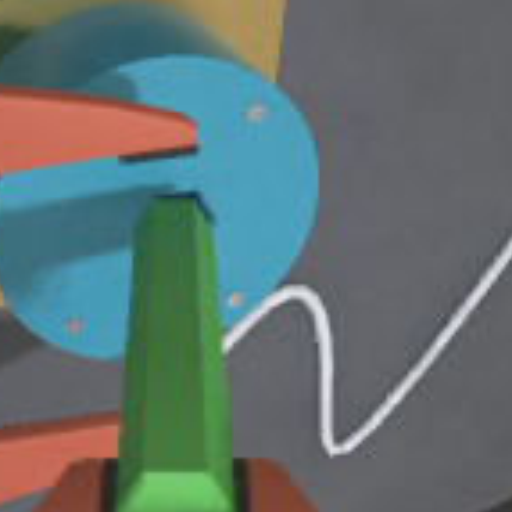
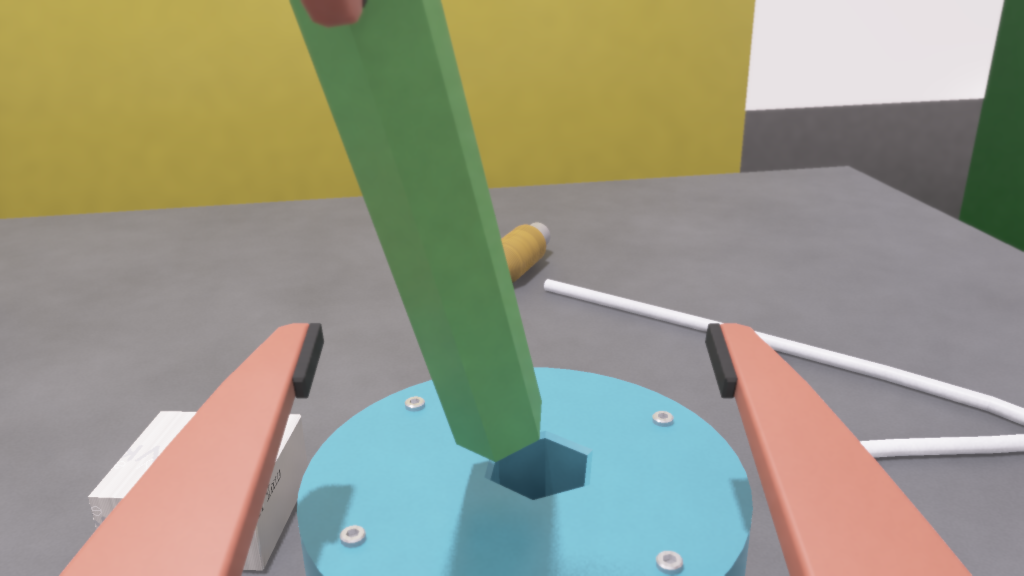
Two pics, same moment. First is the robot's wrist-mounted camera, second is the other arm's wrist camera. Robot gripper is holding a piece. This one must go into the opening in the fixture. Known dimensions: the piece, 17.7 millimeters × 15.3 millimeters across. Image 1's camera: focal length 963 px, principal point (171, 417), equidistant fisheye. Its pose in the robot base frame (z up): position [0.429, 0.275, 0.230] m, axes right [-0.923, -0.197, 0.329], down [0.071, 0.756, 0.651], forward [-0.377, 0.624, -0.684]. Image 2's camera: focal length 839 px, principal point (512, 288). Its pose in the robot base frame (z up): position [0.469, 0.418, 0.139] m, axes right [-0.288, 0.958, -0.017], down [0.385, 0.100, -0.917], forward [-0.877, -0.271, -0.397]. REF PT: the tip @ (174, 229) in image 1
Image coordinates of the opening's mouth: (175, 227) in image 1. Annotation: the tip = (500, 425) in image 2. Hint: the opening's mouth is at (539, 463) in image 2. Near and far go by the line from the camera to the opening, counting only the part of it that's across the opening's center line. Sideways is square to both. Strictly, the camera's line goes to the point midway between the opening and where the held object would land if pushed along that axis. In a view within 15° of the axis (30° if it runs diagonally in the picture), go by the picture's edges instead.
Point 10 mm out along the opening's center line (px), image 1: (189, 249)
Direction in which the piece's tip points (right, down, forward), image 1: [0.00, -0.58, 0.82]
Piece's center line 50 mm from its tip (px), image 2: (433, 209)
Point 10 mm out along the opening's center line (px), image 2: (539, 418)
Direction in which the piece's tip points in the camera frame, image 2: [0.19, 0.73, 0.66]
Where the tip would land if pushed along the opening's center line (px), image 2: (501, 475)
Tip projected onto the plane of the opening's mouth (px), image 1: (158, 206)

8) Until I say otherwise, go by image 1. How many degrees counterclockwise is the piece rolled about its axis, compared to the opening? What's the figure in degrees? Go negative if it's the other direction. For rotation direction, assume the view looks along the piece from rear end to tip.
1.9

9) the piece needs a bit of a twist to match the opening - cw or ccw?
cw

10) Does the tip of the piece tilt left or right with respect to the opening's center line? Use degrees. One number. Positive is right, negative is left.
12.8

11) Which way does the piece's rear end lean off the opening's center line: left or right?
Left

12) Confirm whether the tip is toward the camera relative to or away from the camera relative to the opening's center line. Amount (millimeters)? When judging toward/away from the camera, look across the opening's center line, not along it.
Toward, 8.1 mm

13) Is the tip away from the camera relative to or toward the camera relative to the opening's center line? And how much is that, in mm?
Toward, 8.1 mm

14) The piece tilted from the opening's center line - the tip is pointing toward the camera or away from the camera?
Away

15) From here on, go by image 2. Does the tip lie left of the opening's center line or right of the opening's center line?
Left

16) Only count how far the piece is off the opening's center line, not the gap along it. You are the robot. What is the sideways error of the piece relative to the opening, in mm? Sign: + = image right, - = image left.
-7.3 mm
